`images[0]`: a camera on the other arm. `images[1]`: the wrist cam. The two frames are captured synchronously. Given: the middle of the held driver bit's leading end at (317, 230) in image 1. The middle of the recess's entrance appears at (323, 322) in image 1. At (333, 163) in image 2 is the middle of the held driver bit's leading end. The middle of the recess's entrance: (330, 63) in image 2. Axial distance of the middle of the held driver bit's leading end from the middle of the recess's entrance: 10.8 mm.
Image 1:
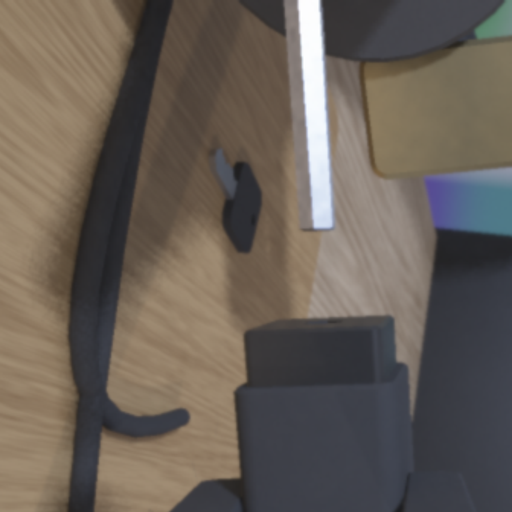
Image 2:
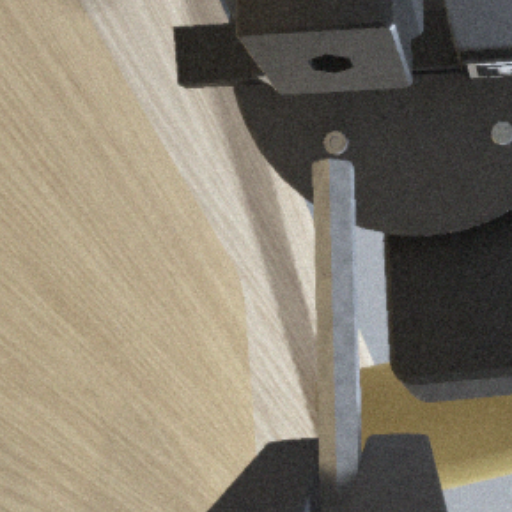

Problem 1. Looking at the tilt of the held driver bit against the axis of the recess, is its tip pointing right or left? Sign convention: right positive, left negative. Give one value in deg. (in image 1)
0
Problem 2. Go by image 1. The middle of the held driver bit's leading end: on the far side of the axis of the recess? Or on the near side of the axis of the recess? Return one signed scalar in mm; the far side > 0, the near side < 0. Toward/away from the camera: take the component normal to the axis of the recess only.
0.0
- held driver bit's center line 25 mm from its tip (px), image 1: (303, 8)
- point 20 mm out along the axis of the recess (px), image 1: (312, 151)
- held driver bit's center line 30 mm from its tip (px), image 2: (340, 455)
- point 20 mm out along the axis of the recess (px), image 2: (335, 249)
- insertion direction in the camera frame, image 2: [-0.05, -0.99, 0.14]
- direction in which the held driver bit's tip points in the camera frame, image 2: [-0.05, -0.99, 0.14]
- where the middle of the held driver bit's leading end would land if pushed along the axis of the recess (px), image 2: (330, 63)
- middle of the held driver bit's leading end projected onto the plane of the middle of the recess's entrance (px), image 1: (323, 322)
